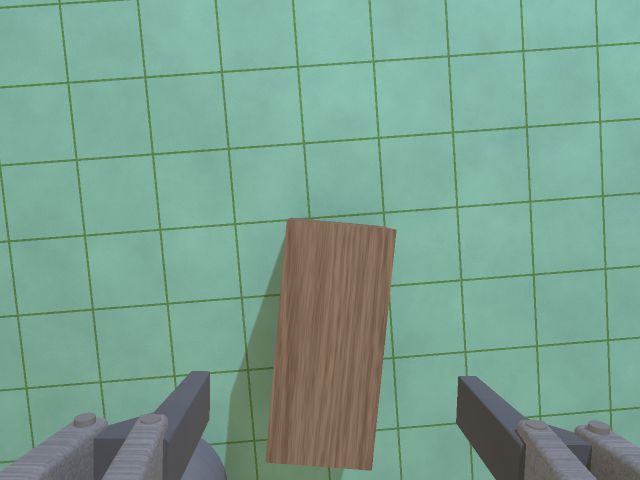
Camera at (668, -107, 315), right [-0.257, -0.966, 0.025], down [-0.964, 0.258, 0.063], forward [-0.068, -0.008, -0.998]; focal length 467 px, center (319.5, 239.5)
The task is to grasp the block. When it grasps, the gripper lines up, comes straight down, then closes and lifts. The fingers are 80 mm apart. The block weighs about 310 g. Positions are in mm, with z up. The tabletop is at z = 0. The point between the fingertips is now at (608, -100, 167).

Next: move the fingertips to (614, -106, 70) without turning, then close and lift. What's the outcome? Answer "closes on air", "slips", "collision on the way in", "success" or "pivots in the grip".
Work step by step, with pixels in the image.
Open fingertips: (258, 308) and (408, 311)
Their height above the table: 70 mm
Way in: clear.
Between the pads: nothing. They close 5 mm short of it.
Answer: closes on air

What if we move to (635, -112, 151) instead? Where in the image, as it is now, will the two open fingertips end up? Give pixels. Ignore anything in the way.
(232, 295) and (457, 300)

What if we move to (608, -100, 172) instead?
(207, 401) and (461, 405)

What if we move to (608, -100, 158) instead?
(215, 385) and (448, 389)

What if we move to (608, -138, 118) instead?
(322, 326) and (507, 330)

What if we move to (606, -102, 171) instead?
(215, 402) and (468, 406)
